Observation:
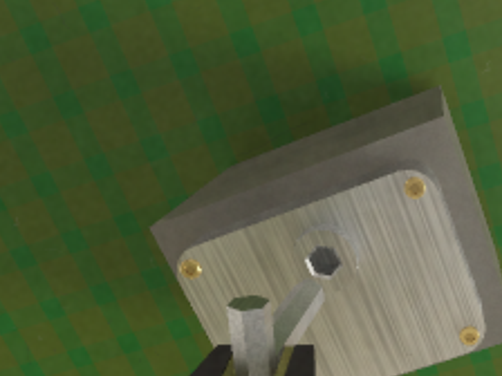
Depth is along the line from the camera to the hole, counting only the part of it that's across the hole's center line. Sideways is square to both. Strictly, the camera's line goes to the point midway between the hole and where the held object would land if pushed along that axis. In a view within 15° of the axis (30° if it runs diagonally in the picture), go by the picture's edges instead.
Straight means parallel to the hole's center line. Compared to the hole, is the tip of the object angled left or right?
Right.
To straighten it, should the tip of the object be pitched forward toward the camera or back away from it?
The tip should be pitched back away from the camera.
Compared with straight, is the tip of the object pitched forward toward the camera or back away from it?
The tip is pitched forward toward the camera.
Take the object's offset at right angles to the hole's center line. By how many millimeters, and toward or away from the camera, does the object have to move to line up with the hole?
1.7 mm toward the camera.
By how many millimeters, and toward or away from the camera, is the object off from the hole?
1.7 mm away from the camera.
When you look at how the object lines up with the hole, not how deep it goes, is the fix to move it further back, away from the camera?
No
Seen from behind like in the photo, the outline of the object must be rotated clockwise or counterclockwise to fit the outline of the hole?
counterclockwise
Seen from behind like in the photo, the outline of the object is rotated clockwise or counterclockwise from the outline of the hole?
clockwise
